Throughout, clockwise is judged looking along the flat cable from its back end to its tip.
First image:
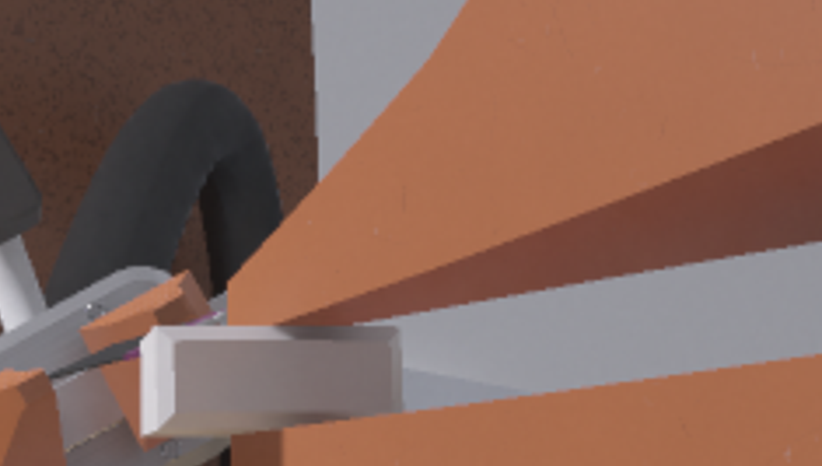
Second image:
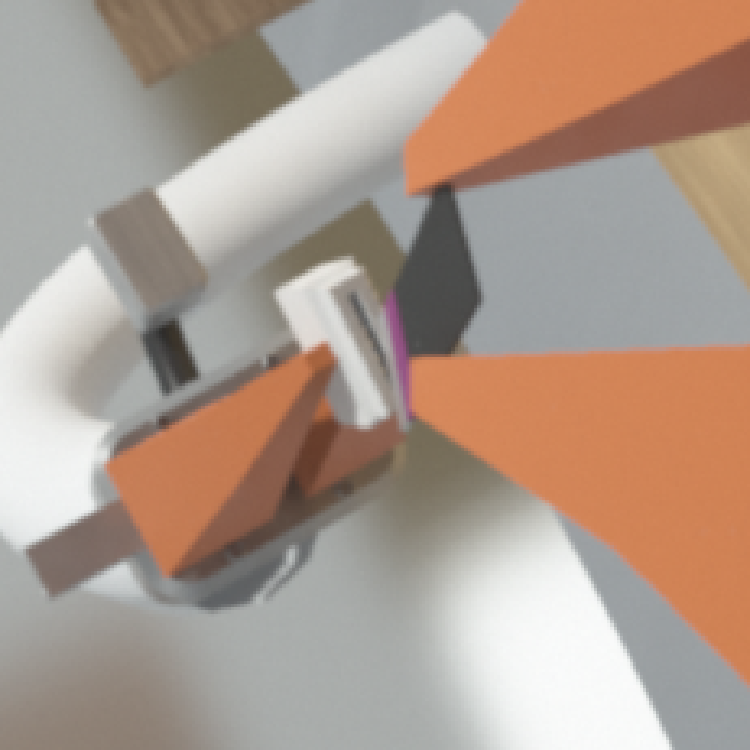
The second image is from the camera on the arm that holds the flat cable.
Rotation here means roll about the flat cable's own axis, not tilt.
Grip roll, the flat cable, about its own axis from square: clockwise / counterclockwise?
counterclockwise

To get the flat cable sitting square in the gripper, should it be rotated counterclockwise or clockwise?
clockwise

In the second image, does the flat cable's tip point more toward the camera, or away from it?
away
